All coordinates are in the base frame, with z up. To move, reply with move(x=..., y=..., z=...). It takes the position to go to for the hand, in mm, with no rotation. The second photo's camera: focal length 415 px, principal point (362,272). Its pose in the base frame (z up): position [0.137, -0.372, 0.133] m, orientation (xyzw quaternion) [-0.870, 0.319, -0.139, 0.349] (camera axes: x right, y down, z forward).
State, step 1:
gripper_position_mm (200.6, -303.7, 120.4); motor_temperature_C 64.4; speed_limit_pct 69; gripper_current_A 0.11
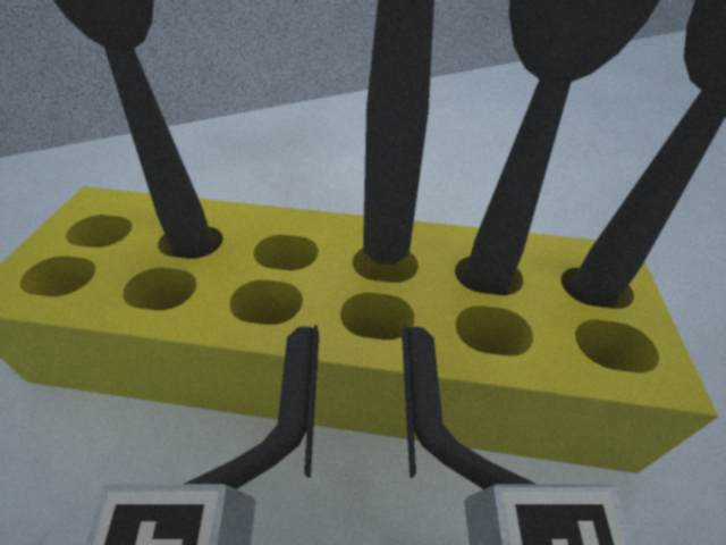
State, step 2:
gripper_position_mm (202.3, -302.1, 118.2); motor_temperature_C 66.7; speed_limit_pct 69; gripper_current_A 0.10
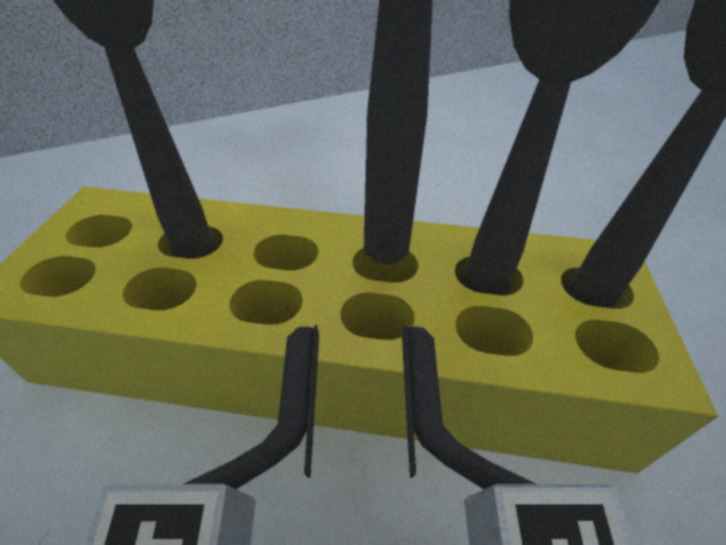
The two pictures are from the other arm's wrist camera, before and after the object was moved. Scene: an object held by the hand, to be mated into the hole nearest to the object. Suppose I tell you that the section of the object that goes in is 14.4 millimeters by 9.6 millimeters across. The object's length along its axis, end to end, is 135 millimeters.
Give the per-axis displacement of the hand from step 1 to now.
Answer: (1.7, 1.6, -2.2)
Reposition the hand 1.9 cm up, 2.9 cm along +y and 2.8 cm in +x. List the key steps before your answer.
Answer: Now at (202.3, -302.1, 118.2)
Move by (28.0, 29.0, 19.0)
x: 202.3 + 28.0 = 230.3
y: -302.1 + 29.0 = -273.1
z: 118.2 + 19.0 = 137.2
Answer: move(x=230.3, y=-273.1, z=137.2)
